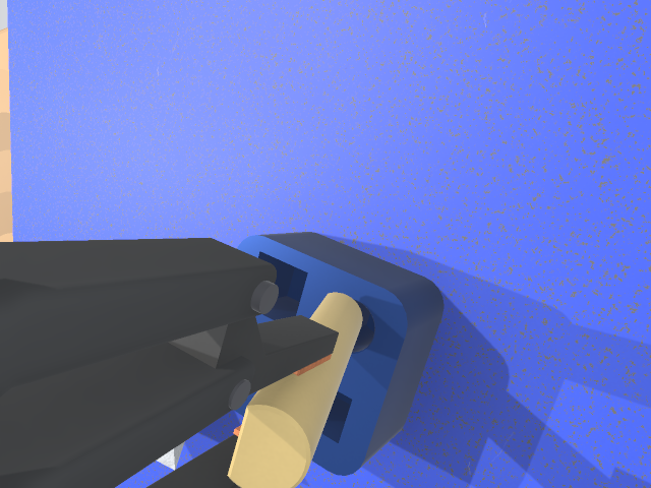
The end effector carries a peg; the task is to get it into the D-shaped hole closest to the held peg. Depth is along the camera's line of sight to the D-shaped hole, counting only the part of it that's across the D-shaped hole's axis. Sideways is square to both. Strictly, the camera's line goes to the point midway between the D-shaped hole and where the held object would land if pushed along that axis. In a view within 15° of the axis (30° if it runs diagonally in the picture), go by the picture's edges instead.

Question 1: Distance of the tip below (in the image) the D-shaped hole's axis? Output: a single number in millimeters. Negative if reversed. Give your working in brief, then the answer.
Tip at [336, 317], D-shaped hole at [350, 326]
Gap along the axis ≈ 4.9 mm
Pushed straight in, it lands at [343, 314]
Its miss has a component of 12.6 px toward the top of the picture
Scale that way ≈ 3.09 px/mm
Offset = 12.6 / 3.09 = 4.1 mm
So: -4.1
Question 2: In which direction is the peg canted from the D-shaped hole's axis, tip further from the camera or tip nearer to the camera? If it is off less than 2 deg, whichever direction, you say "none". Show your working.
Tip at [336, 317]
50 mm back along its center line: [302, 379]
If it were straight, that would be at [234, 353]
The difference has a component of 47.0 px nearer to the camera
At about 3.36 px/mm, that's 47.0 / 3.36 = 14.0 mm
Its back end leans asin(14.0 / 50) = 16° that way, so its tip points further from the camera
So: Further
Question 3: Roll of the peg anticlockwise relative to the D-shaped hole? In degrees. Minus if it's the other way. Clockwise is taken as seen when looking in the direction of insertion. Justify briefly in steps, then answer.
Across its tip, its midline runs from [318, 311] to [354, 323]
Matched to the D-shaped hole, that would run from [318, 311] to [354, 323]
So it's rolled about 0°
So: 0
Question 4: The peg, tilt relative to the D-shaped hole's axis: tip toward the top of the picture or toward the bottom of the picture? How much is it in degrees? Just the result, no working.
Up, 13 deg
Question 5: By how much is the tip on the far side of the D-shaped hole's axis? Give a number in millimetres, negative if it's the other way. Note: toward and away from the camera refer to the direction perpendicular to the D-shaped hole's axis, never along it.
+0.7
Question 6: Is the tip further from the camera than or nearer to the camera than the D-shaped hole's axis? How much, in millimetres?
Further, 0.7 mm
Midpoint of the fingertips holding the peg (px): [300, 383]
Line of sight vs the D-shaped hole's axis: 30 deg
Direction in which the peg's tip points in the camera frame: [0.17, -0.15, 0.97]
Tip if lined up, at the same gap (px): [342, 329]
